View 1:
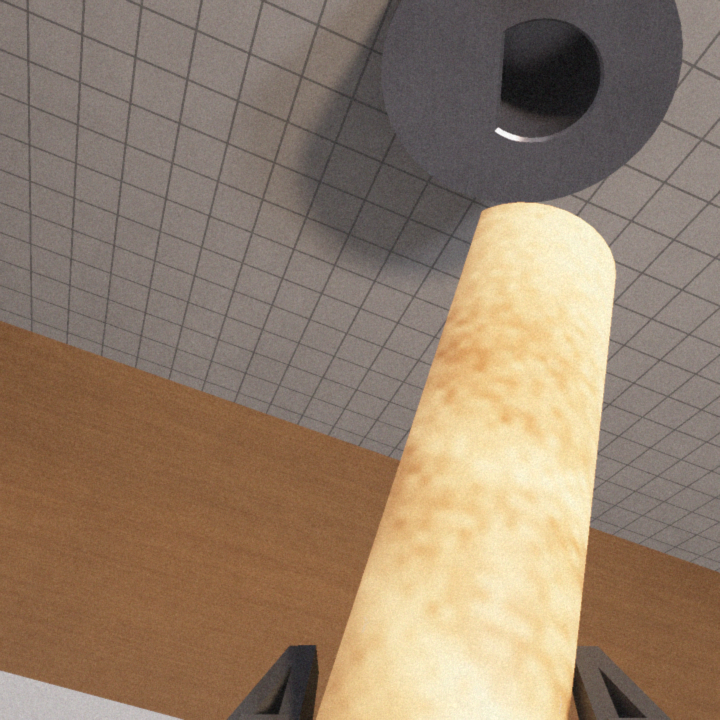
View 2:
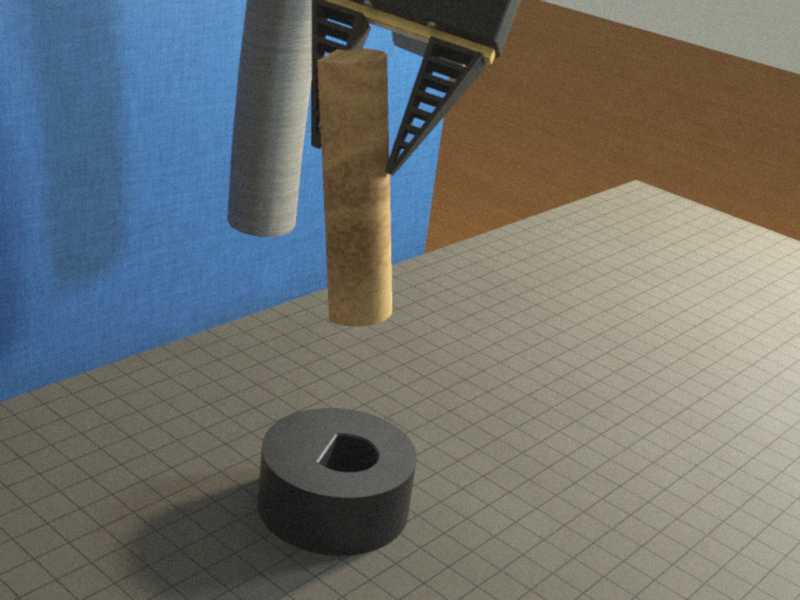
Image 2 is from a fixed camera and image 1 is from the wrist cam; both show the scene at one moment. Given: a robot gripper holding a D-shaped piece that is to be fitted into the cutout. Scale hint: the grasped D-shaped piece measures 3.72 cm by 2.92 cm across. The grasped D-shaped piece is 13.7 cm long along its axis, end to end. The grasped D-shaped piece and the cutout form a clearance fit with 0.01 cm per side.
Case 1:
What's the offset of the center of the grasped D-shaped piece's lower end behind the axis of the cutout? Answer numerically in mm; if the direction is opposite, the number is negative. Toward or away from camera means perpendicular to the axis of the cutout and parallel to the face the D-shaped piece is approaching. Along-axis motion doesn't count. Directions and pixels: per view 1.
-1
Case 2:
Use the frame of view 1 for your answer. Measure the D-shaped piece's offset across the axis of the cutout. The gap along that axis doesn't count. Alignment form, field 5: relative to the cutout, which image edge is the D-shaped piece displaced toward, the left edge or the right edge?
Left edge
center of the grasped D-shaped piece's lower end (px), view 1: x=526, y=273
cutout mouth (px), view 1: x=536, y=84
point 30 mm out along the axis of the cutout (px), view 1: x=537, y=135
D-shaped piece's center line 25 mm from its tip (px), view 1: x=507, y=354
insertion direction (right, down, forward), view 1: [0.16, -0.74, 0.66]
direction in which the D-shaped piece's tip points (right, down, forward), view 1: [0.30, -0.71, 0.63]
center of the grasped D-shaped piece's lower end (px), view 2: x=357, y=311
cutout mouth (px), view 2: x=345, y=452
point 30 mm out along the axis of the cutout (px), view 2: x=350, y=408
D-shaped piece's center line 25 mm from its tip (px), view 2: x=356, y=268
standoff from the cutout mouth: 90 mm
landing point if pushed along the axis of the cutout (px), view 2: x=341, y=450
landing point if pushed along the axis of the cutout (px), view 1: x=527, y=81
